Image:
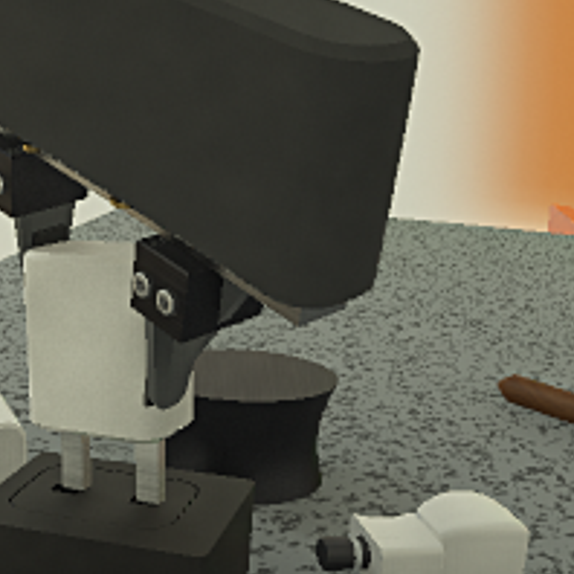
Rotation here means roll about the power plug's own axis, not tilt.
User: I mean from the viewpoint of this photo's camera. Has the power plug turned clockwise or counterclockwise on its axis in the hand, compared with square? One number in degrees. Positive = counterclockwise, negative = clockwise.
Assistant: 21
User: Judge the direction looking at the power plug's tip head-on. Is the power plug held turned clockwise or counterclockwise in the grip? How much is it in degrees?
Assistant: Clockwise, 21°
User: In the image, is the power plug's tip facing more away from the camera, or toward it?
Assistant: Away
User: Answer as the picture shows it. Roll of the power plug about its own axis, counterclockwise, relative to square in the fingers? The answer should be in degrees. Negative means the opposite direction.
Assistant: 21
